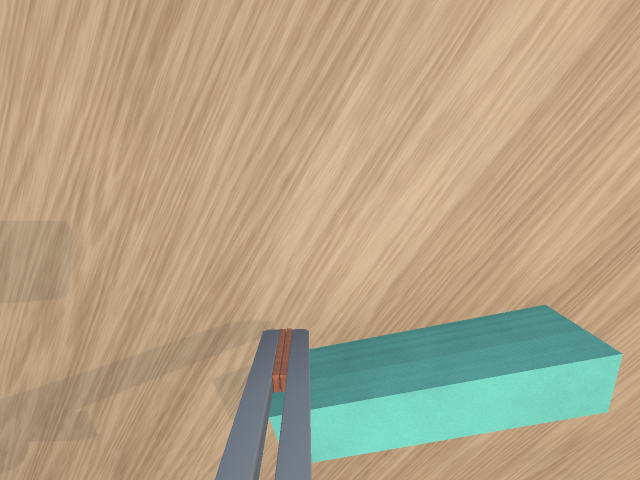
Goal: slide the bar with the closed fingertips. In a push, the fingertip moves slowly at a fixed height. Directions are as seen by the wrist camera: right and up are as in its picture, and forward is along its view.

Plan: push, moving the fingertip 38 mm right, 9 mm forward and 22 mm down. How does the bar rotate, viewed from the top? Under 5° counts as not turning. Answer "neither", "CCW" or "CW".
CCW

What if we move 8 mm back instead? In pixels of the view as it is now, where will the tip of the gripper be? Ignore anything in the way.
[283, 343]
